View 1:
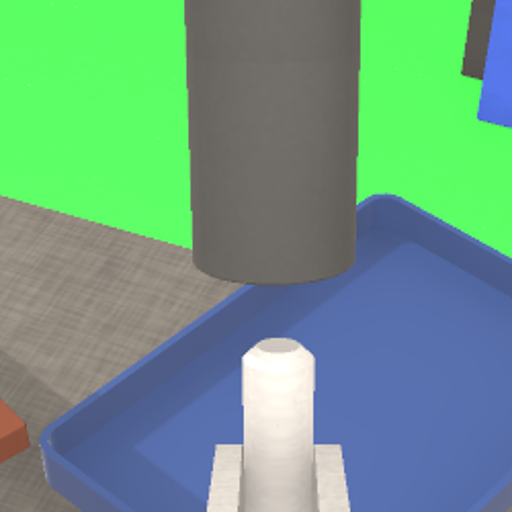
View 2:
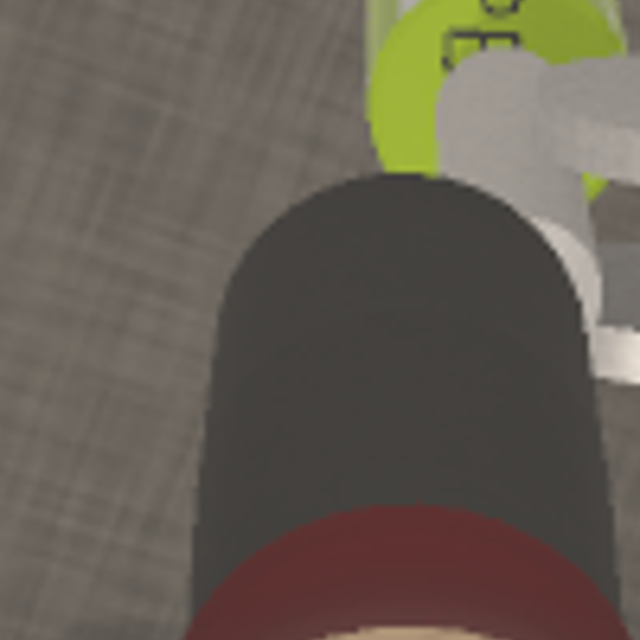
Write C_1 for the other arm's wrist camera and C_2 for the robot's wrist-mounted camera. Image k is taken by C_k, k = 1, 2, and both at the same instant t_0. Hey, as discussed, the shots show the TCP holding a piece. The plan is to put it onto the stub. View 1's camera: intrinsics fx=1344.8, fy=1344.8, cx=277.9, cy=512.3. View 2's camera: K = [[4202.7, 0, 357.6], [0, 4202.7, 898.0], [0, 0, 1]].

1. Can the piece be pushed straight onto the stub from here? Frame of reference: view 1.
No. Move the piece 5.9 mm towards the camera. Then guide it straight on.
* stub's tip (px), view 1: [278, 345]
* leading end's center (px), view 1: [274, 261]
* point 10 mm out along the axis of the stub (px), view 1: [278, 251]
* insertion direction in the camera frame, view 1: [0.00, 0.89, 0.46]
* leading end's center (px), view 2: [400, 353]
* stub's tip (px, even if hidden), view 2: [524, 303]
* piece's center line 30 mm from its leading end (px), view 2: [404, 585]
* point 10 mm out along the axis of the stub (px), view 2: [531, 368]
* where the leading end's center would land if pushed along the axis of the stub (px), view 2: [399, 307]
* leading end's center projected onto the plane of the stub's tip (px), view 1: [274, 326]
